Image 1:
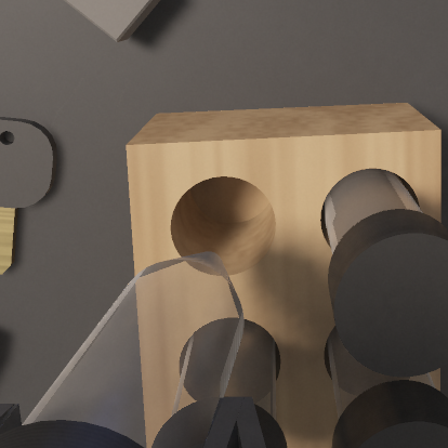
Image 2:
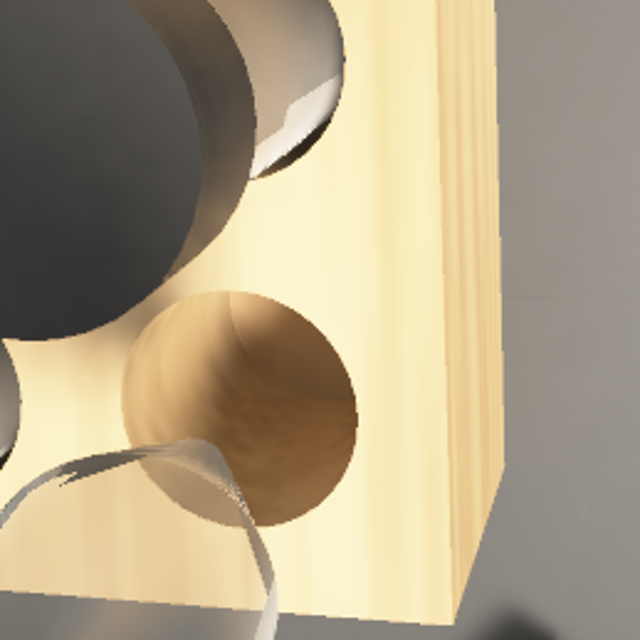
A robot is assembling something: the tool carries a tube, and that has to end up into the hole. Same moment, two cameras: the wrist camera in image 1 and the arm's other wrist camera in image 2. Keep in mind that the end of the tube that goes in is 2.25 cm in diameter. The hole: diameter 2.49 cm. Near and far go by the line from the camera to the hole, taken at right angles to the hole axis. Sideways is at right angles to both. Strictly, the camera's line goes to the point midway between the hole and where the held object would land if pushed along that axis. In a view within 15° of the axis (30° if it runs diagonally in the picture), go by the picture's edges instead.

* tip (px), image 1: (209, 263)
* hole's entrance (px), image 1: (223, 226)
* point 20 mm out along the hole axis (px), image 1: (215, 267)
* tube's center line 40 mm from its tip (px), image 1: (138, 402)
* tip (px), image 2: (195, 468)
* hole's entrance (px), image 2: (237, 410)
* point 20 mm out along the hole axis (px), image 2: (155, 509)
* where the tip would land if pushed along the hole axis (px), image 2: (253, 397)
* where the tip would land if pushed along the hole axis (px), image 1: (216, 233)
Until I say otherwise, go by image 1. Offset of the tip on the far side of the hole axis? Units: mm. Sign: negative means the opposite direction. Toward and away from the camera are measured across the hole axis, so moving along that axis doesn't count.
2
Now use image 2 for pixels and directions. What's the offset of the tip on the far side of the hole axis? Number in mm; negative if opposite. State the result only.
-2
